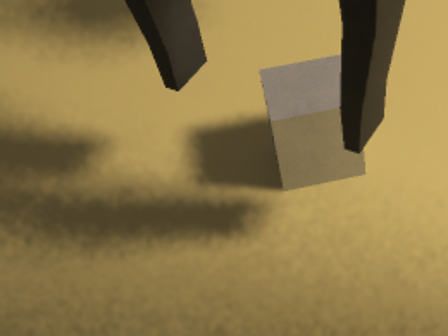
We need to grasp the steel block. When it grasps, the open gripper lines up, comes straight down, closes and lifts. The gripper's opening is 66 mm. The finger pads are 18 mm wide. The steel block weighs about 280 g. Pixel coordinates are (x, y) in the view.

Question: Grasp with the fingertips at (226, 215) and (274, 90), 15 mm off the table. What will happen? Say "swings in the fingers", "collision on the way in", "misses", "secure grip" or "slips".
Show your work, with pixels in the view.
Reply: Way in: clear.
The fingers overlap it by 24 mm from their tips.
They meet a corner or a slope.
That's too steep for friction to hold.
Answer: slips
